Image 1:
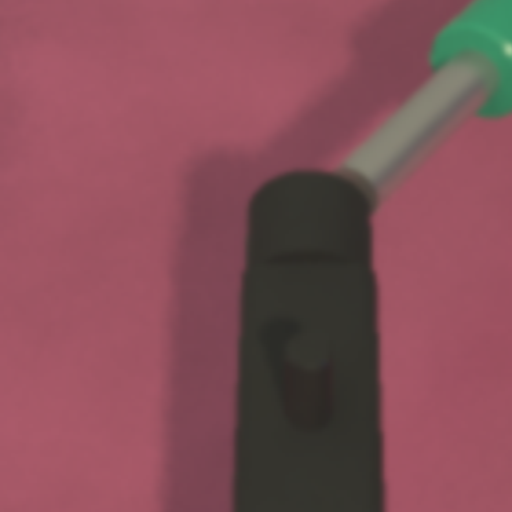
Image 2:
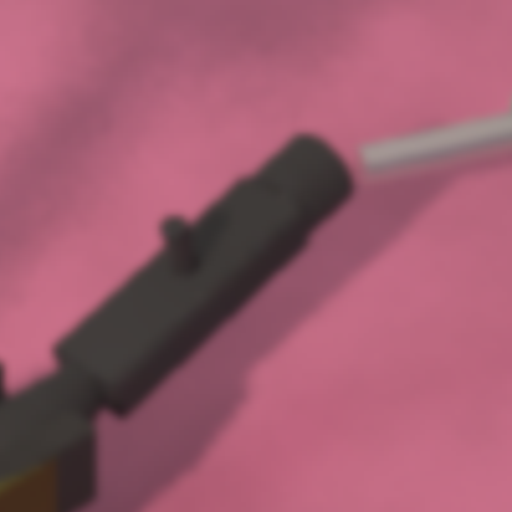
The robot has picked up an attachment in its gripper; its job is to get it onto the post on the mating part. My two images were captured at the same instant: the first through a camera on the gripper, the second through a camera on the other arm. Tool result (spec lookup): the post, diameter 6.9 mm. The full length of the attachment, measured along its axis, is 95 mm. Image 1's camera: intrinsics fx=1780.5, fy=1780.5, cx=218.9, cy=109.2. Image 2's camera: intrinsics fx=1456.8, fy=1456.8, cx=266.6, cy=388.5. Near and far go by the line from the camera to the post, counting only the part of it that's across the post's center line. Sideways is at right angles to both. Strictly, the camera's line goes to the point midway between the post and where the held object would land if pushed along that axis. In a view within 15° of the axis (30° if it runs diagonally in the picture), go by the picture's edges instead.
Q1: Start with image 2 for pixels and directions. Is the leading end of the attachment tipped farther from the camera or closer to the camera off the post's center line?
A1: farther
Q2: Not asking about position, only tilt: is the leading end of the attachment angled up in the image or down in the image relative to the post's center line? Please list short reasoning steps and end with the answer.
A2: Leading end at (323, 166)
50 mm back along its center line: (113, 359)
If it were straight, that would be at (27, 233)
The difference has a component of 137.7 px down in the image
At about 6.38 px/mm, that's 137.7 / 6.38 = 21.6 mm
Its tail end leans asin(21.6 / 50) = 26° that way, so its leading end points up in the image
Answer: up
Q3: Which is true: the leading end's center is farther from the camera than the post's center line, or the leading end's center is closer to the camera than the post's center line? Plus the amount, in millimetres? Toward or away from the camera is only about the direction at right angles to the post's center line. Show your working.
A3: Image 2: leading end at (323, 166), post at (361, 166)
Image 1: leading end at (309, 212), post at (352, 193)
Let g be the gap along the axis, d the offset away from image 2's camera, and s the offset downward in image 2
s ≈ -1.5 mm
In image 2 it looks 6.1 mm out along the axis: 0.97 g + 0.22 d = 6.1
In image 1 it looks 5.1 mm out along the axis: 0.74 g + 0.65 d + 0.2 s = 5.1
Solving: g = 5.9 mm, d = 1.5 mm
Answer: farther, 1.5 mm
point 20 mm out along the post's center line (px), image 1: (254, 289)
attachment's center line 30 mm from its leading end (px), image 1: (308, 425)
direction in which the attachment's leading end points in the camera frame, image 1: [0.04, -0.67, 0.74]
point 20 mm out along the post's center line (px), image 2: (244, 193)
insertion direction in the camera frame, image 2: [0.96, -0.24, 0.13]
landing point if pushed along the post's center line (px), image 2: (357, 158)
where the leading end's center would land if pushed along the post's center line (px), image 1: (337, 185)
